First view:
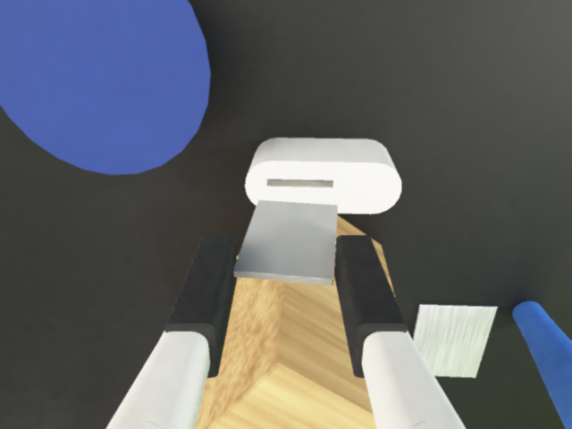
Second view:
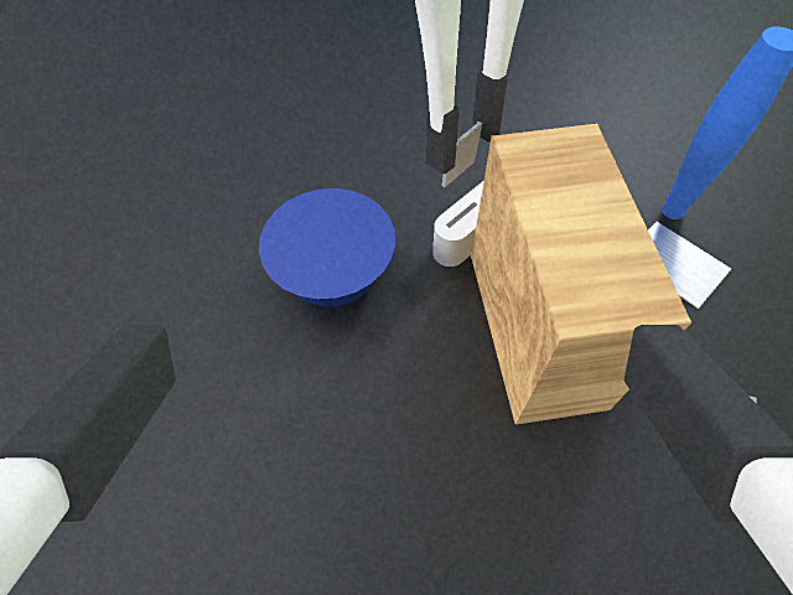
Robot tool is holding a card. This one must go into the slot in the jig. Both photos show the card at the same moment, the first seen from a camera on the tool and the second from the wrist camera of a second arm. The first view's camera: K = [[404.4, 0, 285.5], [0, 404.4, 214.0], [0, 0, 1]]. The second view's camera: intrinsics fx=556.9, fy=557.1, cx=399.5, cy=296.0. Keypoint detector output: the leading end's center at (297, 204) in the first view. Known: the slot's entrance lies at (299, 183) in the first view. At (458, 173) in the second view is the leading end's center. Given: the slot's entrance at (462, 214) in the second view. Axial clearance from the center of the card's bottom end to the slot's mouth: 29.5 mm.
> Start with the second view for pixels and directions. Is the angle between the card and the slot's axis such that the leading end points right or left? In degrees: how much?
2° left
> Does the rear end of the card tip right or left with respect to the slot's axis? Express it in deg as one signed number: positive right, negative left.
2
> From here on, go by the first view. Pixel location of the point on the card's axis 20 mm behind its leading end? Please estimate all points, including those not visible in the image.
(289, 246)
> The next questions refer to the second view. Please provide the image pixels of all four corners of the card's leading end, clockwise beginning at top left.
(441, 185), (471, 160), (474, 162), (444, 188)
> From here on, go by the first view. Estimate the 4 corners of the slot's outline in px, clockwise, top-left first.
(266, 178), (333, 180), (333, 187), (266, 186)
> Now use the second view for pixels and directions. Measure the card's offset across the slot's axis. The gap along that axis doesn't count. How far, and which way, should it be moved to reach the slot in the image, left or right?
5 mm right
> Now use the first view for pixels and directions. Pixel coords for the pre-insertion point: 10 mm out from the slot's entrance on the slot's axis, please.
(299, 195)
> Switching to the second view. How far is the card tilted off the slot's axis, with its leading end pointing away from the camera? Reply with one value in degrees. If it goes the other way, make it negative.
7
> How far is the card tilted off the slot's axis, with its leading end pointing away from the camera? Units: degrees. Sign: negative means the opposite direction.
7
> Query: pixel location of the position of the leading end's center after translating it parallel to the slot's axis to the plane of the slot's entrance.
(454, 208)
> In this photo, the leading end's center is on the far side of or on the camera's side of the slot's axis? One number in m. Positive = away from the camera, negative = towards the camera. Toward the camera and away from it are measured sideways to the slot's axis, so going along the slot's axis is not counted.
0.004
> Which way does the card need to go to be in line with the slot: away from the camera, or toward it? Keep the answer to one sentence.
It needs to go toward the camera.
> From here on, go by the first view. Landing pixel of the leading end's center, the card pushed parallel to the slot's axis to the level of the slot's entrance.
(300, 167)
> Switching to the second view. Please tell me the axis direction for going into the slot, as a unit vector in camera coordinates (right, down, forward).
[0.01, 0.51, 0.86]
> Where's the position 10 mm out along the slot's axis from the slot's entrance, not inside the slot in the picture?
(463, 203)
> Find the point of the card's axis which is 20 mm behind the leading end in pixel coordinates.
(462, 150)
